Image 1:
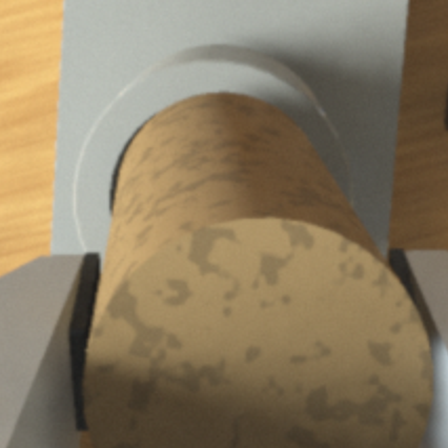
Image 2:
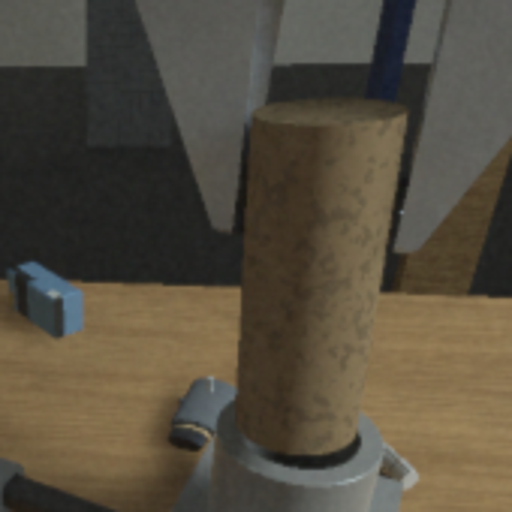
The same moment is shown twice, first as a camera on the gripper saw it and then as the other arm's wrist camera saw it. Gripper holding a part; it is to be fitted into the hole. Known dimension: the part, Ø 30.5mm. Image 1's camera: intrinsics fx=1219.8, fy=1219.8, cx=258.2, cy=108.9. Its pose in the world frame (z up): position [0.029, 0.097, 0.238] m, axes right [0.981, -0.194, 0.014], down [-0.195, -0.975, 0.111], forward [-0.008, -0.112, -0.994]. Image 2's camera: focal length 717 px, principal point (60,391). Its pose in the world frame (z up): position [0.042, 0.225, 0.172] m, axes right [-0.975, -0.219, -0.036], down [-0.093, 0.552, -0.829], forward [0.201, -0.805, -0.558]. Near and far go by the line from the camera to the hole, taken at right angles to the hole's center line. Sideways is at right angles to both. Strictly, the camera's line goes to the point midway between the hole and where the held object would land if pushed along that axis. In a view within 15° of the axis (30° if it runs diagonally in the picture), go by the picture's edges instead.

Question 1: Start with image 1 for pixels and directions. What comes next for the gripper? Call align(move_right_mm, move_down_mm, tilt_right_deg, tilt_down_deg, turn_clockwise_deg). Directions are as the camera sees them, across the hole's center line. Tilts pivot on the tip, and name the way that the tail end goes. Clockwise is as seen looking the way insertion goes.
align(-1.3, 1.8, -3, -2, 0)
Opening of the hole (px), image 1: (213,199)
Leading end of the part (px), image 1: (221,193)
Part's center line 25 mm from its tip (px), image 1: (229,236)
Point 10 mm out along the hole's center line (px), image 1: (211,212)
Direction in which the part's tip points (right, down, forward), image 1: [-0.07, -0.15, 0.99]
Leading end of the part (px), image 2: (294,421)
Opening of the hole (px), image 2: (297,431)
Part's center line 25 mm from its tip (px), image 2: (303,334)
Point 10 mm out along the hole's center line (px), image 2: (303,400)
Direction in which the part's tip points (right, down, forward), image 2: [0.07, 0.86, 0.50]
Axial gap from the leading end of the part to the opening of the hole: 4 mm
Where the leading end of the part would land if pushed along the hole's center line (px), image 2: (291,434)
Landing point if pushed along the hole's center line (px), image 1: (221,188)
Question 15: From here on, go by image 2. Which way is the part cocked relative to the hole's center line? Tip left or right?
Right
